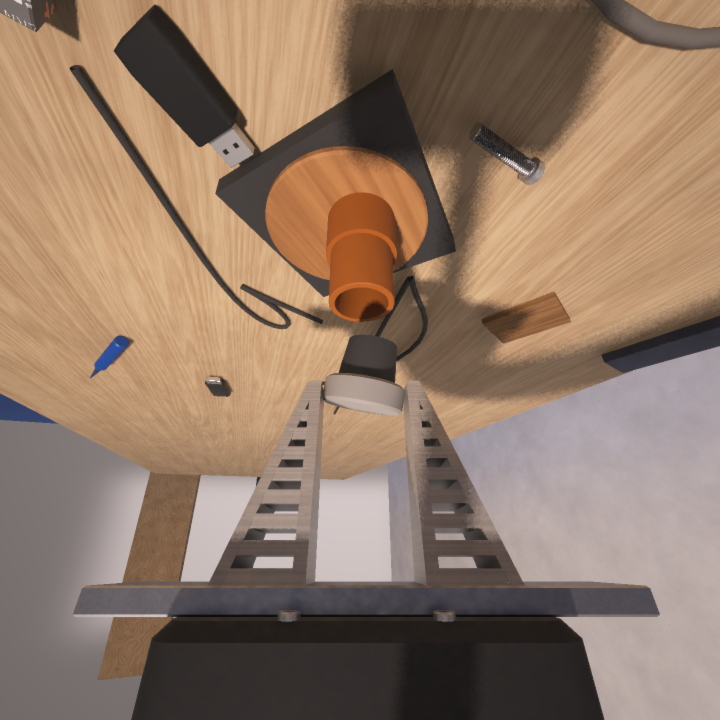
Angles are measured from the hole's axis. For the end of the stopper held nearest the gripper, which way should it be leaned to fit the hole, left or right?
right

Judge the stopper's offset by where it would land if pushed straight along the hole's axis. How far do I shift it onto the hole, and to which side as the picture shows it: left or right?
4.2 mm to the left

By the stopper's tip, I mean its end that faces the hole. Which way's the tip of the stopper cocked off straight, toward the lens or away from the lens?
Toward

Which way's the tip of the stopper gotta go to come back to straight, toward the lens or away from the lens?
Away

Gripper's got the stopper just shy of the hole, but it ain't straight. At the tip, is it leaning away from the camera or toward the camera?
Toward
